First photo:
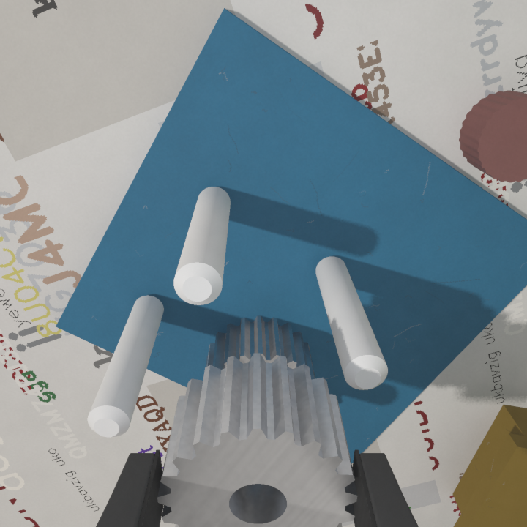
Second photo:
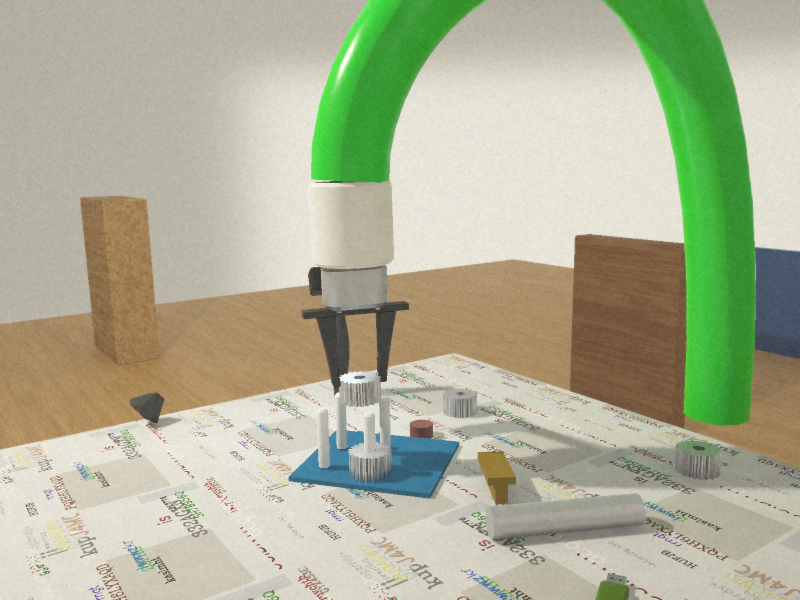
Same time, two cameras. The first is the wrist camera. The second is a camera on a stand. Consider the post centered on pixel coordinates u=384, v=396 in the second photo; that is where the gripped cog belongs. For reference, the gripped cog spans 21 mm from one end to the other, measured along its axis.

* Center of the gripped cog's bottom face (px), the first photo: (257, 421)
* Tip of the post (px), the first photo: (368, 378)
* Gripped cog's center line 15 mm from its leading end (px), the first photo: (257, 476)
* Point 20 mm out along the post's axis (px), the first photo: (392, 449)
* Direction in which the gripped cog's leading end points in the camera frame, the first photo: [0.00, -0.43, 0.90]
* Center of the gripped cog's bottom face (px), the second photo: (360, 400)
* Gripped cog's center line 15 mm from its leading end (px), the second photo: (359, 384)
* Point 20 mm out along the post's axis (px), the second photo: (384, 375)
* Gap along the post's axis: 2.5 mm
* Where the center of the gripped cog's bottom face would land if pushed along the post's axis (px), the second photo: (360, 402)
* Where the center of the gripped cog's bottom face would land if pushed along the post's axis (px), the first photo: (257, 413)

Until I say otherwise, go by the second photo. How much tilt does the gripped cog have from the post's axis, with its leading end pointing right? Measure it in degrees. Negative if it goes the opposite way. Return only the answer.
1

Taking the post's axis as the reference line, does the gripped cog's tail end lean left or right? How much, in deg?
1° left

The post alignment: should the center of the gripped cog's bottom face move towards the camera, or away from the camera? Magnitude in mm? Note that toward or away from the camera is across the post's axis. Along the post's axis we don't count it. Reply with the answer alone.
14.8 mm away

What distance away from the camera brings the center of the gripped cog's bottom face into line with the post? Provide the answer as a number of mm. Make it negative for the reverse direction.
14.8

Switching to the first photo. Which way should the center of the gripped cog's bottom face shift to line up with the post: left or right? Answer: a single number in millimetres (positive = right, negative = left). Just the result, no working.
25.7

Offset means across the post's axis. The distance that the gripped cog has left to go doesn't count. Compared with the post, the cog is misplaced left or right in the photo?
Left
